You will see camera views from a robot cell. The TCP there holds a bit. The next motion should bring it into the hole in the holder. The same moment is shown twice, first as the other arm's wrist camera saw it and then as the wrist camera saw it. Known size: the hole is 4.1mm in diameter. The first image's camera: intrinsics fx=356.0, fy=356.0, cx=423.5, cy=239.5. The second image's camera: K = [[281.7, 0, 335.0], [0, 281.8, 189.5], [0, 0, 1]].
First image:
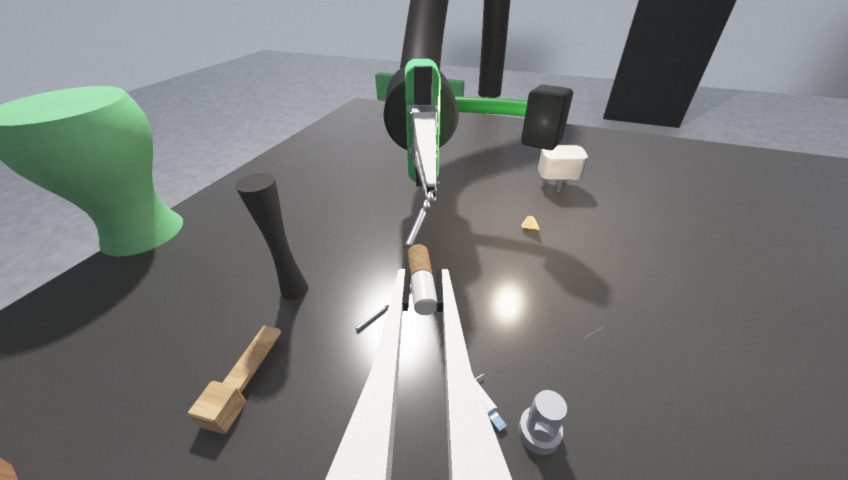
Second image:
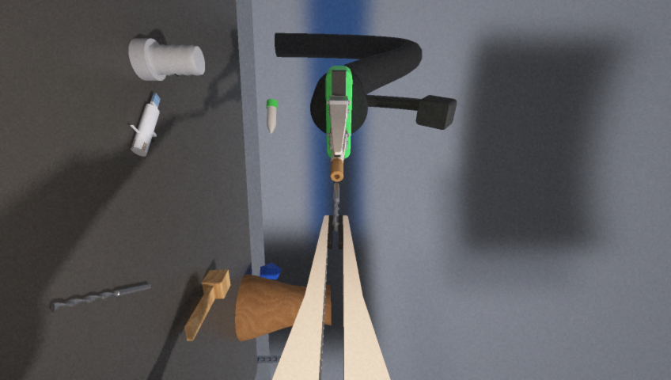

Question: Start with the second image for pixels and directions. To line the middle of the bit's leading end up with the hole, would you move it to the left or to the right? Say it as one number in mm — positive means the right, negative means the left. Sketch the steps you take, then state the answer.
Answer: Leading end at [336, 185], hole at [336, 176]
Gap along the axis ≈ 4.1 mm
Pushed straight in, it lands at [336, 181]
Its miss has a component of 0.0 px to the left
Scale that way ≈ 1.44 px/mm
Offset = 0.0 / 1.44 = 0.0 mm
So: 0.0

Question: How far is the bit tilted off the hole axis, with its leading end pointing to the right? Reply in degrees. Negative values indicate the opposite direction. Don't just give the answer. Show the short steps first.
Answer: Leading end at [336, 185]
50 mm back along its center line: [336, 215]
If it were straight, that would be at [335, 241]
The difference has a component of 0.3 px to the right
At about 1.87 px/mm, that's 0.3 / 1.87 = 0.2 mm
Its tail end leans asin(0.2 / 50) = 0° that way
So: 0

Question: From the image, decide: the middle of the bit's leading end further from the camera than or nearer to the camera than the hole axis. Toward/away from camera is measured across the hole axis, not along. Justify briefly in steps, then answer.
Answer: The second image: leading end at [336, 185], hole at [336, 176]
The first image: leading end at [408, 247], hole at [417, 252]
Let g be the gap along the axis, d the offset away from the second image's camera, and s the offset to the right in the second image
s ≈ 0.0 mm
In the second image it looks 5.6 mm out along the axis: 0.59 g + 0.81 d = 5.6
In the first image it looks -3.9 mm across the axis (right is positive): -1.0 d + 0.09 s = -3.9
Solving: g = 4.1 mm, d = 3.9 mm
So: further

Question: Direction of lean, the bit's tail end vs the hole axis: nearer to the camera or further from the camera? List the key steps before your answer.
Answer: If it were straight, the bit would be seen about 38° from end-on
It's seen about 19° from end-on
Its tail end leans 38 - 19 = 19° nearer to the camera, so its leading end points further from the camera
So: nearer
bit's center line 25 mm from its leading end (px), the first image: [421, 217]
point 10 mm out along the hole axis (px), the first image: [415, 238]
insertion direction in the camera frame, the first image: [0.11, 0.59, -0.80]
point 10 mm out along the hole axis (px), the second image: [336, 185]
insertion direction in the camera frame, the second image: [0.02, -0.63, 0.78]
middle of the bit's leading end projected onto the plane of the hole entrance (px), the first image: [408, 252]
